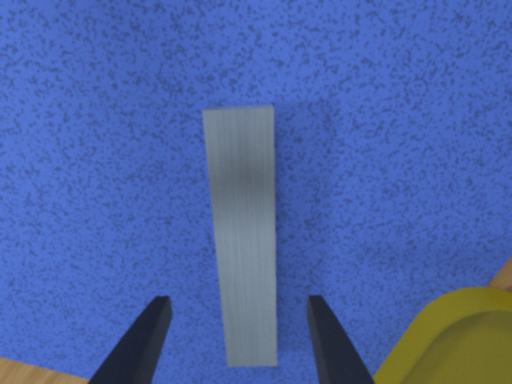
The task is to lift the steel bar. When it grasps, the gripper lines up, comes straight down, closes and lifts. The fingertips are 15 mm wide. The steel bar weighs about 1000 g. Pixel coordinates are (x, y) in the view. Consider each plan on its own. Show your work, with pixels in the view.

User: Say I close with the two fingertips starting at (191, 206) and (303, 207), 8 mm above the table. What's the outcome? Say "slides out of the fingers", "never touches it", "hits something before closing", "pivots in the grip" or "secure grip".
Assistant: Way in: clear.
The fingers overlap it by 10 mm from their tips.
Width at the pads: 38 mm
Once gripped, the pads press on it head-on.
Weight: about 1000 g
Center of mass: (246, 253), 35 mm horizontally from the middle of where it's gripped
The pads can hold that.
Answer: secure grip

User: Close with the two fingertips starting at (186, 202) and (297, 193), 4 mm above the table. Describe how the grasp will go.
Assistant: Way in: clear.
The fingers overlap it by 14 mm from their tips.
Width at the pads: 38 mm
Once gripped, the pads press on it head-on.
Weight: about 1000 g
Center of mass: (246, 253), 39 mm horizontally from the middle of where it's gripped
The pads can hold that.
Answer: It's held firmly, and lifts cleanly.
